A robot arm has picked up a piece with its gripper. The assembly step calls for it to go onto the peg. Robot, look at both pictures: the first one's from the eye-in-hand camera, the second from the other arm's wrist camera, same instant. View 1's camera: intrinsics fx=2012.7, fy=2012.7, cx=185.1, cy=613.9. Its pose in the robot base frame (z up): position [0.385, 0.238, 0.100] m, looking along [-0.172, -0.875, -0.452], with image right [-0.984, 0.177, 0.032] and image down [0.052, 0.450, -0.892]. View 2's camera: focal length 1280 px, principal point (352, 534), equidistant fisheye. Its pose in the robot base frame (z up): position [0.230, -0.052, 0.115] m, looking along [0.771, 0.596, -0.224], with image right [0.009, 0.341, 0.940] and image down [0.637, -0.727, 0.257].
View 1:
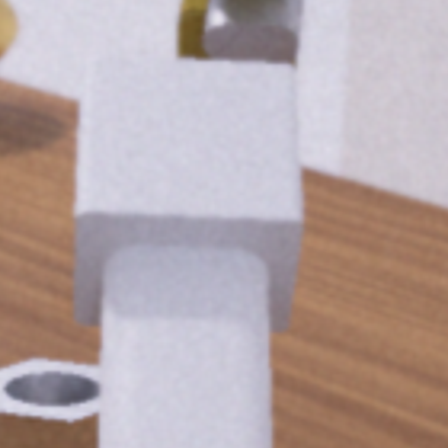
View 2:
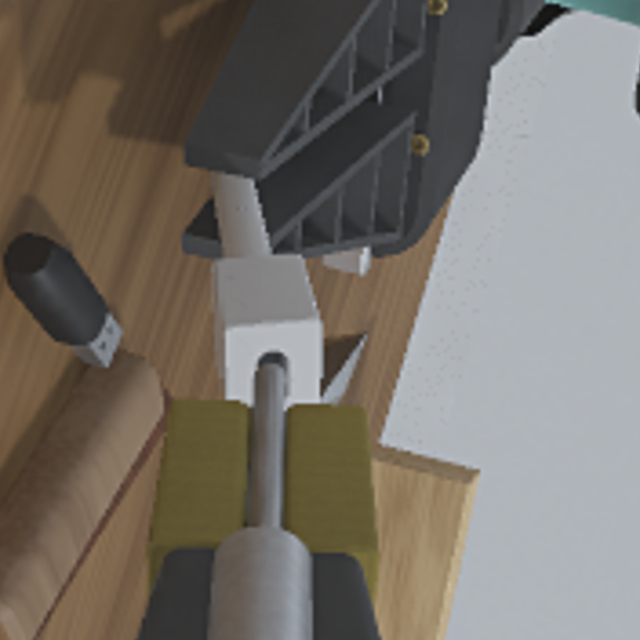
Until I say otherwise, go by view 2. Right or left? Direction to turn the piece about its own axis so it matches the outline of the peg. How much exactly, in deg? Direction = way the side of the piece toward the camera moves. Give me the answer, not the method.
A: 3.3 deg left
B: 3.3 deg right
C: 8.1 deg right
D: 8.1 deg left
B
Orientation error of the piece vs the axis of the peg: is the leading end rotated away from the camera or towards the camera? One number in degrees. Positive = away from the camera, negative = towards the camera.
5.2
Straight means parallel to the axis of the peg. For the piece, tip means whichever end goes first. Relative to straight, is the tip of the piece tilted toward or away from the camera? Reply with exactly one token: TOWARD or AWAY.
AWAY
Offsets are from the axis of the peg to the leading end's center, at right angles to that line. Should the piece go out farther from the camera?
No
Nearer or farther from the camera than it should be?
farther
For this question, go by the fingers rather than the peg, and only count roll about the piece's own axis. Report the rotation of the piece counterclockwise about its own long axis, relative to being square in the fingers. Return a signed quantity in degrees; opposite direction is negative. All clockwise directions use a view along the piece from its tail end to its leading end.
-3.3
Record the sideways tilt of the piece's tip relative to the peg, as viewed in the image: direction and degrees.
Right, 8.3°
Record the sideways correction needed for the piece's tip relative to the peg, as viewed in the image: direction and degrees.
Left, 8.3°
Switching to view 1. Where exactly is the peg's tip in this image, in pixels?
(251, 44)
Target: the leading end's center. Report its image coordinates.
(185, 117)
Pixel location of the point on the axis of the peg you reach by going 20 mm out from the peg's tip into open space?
(235, 175)
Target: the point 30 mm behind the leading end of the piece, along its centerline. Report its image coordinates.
(185, 383)
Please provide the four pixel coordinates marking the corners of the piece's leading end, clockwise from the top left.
(82, 52), (297, 62), (281, 179), (79, 170)
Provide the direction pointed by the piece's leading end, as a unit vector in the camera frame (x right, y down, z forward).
[0.00, -0.83, 0.55]
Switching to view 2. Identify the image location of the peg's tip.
(269, 393)
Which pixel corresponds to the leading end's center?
(273, 378)
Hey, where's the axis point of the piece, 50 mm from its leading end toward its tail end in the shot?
(237, 212)
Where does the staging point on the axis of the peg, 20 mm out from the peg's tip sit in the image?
(272, 322)
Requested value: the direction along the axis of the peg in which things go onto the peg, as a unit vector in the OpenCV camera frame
[0.03, 0.59, -0.80]
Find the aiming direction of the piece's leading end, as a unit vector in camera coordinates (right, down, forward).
[0.17, 0.66, -0.73]
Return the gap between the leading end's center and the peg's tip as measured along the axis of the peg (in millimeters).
12.7 mm
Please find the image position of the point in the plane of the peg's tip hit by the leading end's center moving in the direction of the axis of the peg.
(271, 426)
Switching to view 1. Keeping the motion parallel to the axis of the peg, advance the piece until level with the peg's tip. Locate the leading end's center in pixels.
(197, 37)
